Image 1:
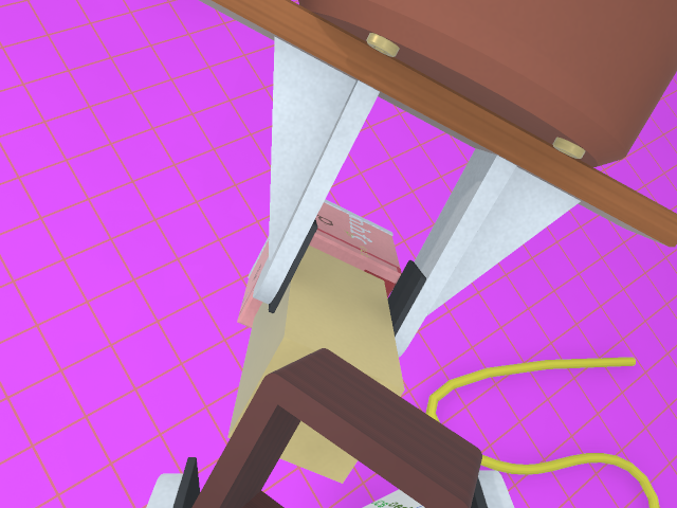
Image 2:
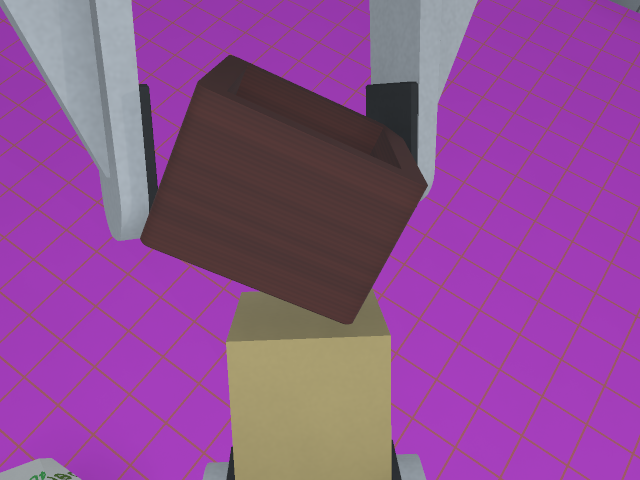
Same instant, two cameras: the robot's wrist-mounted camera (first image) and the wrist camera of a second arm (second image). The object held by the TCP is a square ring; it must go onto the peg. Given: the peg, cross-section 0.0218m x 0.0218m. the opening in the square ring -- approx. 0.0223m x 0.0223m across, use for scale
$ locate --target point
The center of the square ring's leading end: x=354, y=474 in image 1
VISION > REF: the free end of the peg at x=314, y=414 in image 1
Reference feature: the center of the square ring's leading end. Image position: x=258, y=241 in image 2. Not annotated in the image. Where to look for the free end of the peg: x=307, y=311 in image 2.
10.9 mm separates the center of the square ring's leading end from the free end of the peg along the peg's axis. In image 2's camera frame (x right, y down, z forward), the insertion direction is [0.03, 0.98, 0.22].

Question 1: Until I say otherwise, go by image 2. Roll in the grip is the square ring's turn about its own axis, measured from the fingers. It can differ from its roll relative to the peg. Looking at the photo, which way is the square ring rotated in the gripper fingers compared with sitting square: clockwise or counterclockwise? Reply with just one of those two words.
clockwise
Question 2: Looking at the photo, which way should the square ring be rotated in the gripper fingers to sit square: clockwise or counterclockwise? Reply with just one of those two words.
counterclockwise
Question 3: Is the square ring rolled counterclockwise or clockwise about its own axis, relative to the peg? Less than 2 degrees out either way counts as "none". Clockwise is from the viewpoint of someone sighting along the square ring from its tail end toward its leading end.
none
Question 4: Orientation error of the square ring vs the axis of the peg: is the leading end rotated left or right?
left
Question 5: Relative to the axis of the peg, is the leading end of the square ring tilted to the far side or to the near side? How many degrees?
far side, 12 degrees
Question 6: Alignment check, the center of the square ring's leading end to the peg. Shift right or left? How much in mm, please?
right, 6.8 mm
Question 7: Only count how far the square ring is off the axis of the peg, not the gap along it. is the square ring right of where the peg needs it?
no
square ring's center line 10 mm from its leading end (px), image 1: x=334, y=499
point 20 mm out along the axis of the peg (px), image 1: x=312, y=504
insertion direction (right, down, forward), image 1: [-0.02, -0.39, 0.92]
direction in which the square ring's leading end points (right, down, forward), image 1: [0.29, -0.01, 0.96]
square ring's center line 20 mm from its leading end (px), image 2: x=314, y=116
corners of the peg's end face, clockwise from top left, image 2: x=241, y=292, x=372, y=287, x=390, y=335, x=225, y=341
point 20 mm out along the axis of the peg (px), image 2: x=303, y=177
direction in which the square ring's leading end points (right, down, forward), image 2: [-0.41, 0.84, 0.36]
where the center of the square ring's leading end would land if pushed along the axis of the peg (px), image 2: x=262, y=313
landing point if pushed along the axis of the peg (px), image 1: x=351, y=428
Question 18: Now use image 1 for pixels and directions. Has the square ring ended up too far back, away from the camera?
Yes
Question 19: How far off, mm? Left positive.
-6.1 mm
